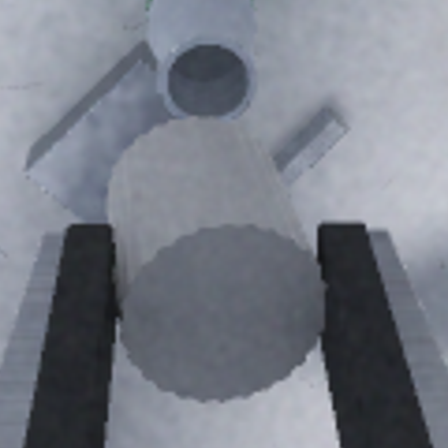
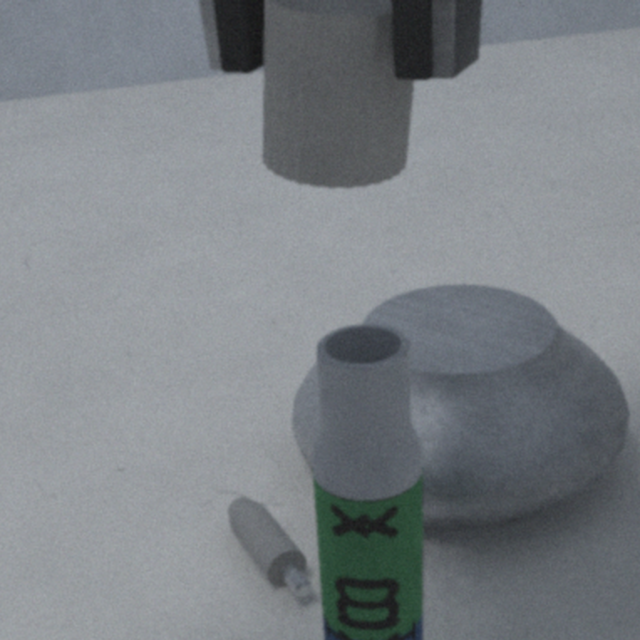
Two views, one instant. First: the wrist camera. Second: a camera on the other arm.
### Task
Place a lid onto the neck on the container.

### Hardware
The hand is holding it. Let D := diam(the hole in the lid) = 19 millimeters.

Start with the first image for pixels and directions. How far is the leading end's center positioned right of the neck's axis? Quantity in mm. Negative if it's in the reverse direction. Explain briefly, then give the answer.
Leading end at x=193, y=194, neck at x=208, y=82
Gap along the axis ≈ 34.5 mm
Pushed straight on, it lands at x=186, y=85
Its miss has a component of 22.4 px left
Scale that way ≈ 5.86 px/mm
Offset = 22.4 / 5.86 = 3.8 mm
Answer: -3.8
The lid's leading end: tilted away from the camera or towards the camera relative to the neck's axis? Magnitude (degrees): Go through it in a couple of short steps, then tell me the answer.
Leading end at x=193, y=194
20 mm back along its center line: x=216, y=283
If it were straight, that would be at x=199, y=285
The difference has a component of 0.0 px towards the camera
At about 7.12 px/mm, that's 0.0 / 7.12 = 0.0 mm
Its tail end leans asin(0.0 / 20) = 0° that way
Answer: 0 deg
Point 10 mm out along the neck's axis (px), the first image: x=211, y=108
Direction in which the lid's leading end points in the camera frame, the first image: [-0.13, -0.31, 0.94]
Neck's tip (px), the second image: x=362, y=344
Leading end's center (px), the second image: x=334, y=159
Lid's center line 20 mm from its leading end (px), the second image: x=341, y=35
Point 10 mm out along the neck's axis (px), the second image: x=361, y=295
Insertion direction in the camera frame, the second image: [0.09, 0.81, 0.57]
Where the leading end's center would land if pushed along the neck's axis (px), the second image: x=342, y=342
